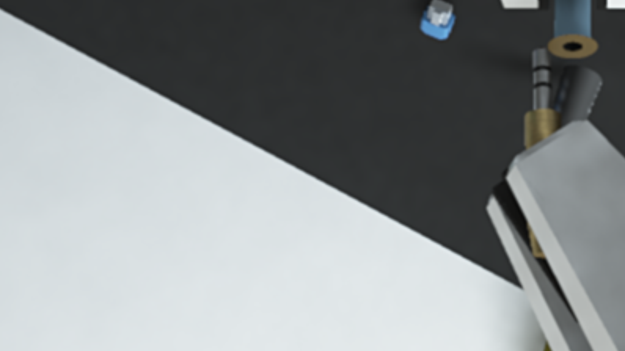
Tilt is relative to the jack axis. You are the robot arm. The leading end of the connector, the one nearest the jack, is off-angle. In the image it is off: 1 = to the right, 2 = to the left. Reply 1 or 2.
2
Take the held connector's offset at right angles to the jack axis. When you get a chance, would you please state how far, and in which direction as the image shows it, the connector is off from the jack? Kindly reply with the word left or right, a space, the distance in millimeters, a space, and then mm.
left 6.1 mm
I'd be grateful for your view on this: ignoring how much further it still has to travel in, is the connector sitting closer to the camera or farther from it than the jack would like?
farther
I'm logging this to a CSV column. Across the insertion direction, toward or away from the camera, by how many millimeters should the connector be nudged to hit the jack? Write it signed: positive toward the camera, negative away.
1.2
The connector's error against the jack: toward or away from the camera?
Away
